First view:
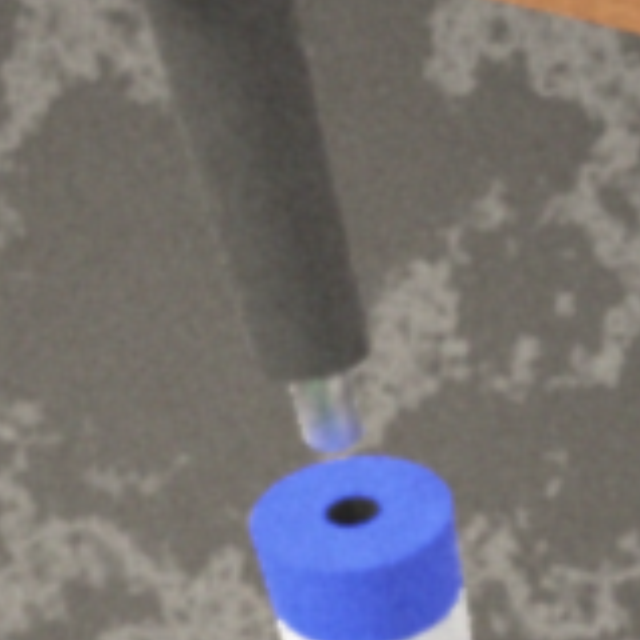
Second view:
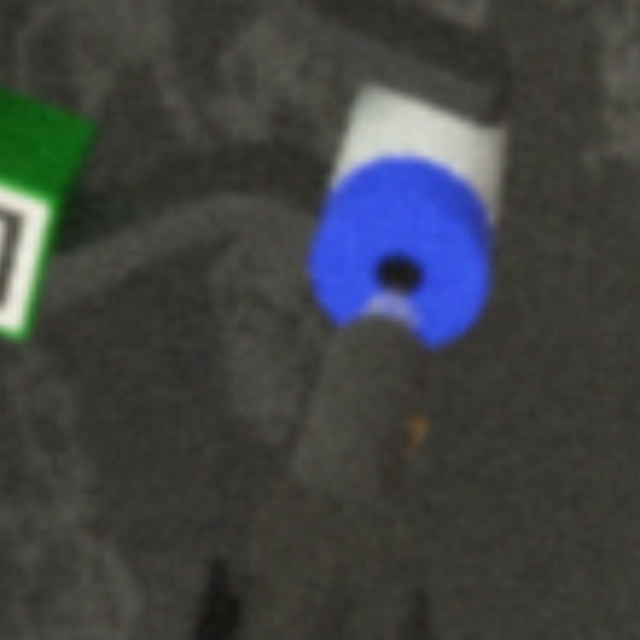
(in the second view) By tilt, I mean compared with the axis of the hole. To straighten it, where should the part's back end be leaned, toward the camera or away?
It should be leaned away from the camera.
